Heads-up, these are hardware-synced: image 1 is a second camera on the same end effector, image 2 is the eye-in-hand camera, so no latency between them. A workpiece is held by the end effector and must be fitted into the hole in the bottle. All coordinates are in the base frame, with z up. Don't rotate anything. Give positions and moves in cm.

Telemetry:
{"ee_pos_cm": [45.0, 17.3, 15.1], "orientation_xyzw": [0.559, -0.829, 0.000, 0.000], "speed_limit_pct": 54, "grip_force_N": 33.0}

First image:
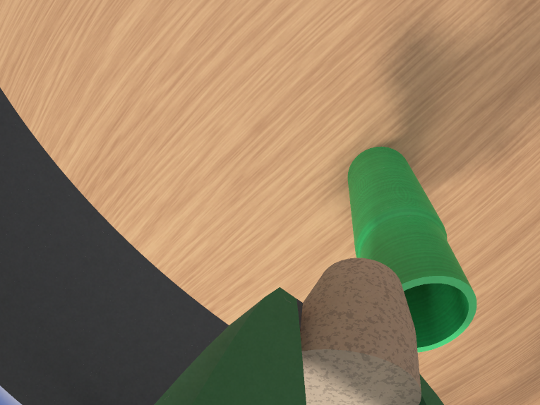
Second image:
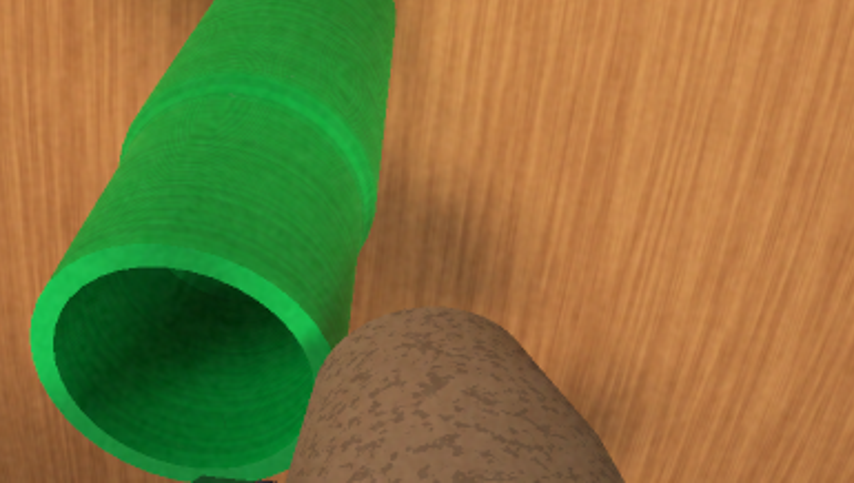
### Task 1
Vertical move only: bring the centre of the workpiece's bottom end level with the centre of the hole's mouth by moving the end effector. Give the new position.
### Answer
[45.0, 17.3, 14.7]

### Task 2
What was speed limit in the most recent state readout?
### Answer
54%
